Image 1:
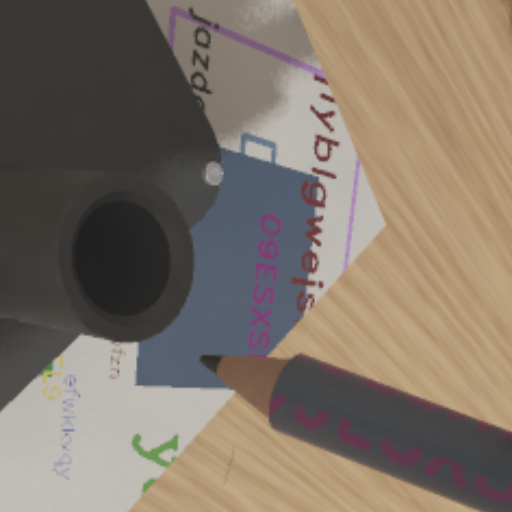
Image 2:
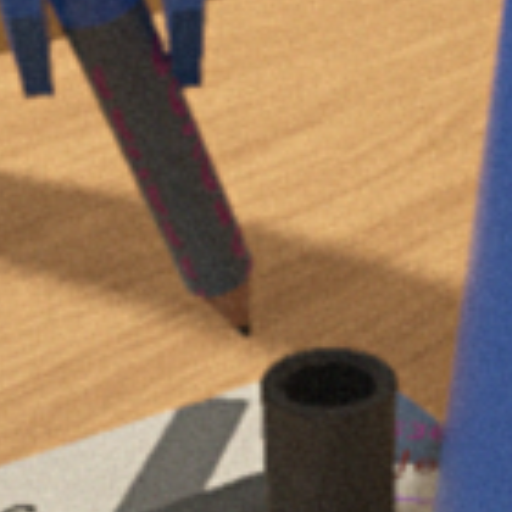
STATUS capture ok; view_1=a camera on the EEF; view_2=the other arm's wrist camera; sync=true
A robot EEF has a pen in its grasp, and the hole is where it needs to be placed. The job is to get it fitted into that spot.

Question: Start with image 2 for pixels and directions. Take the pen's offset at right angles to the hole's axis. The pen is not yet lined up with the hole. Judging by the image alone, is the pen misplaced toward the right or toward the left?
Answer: Toward the left
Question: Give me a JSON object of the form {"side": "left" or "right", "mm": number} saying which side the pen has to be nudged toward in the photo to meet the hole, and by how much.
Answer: {"side": "right", "mm": 12}
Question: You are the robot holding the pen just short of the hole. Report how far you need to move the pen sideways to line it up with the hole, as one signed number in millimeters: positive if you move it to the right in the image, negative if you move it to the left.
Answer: +12 mm
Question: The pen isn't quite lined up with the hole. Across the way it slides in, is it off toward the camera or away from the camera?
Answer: toward
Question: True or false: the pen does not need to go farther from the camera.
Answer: False
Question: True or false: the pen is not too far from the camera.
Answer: True
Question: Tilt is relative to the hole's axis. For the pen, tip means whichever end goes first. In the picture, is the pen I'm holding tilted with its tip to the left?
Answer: No
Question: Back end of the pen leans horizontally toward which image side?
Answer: Left
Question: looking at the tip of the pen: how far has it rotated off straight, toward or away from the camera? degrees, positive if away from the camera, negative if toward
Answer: +16°
